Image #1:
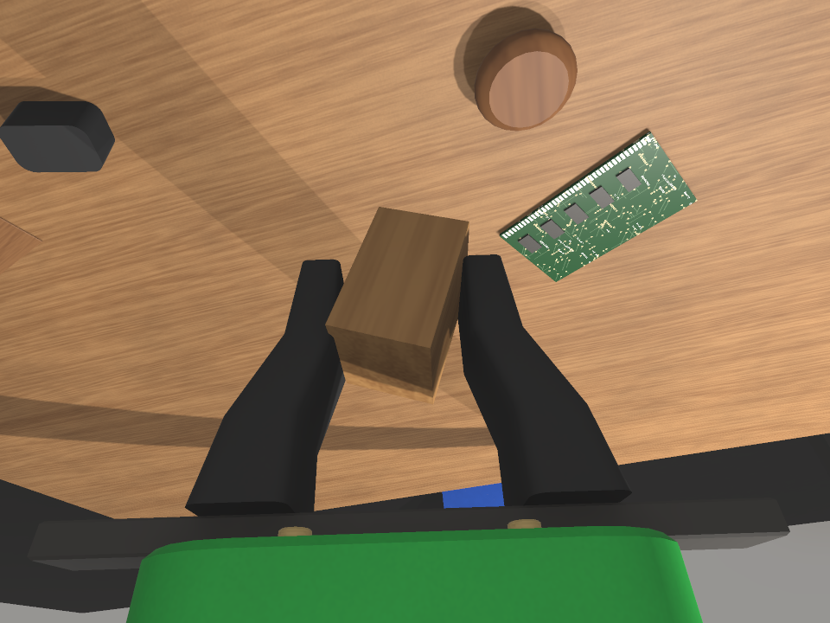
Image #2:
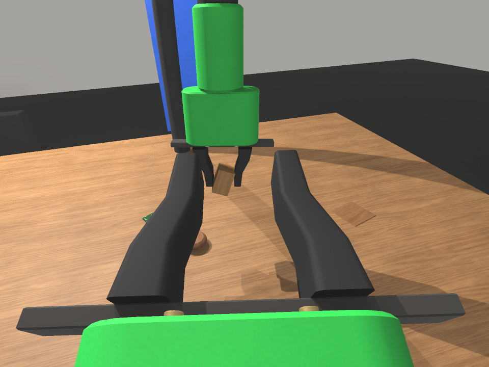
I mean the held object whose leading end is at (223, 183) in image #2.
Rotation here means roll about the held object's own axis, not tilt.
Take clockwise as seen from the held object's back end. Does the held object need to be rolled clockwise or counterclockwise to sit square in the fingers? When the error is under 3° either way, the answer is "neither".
Clockwise
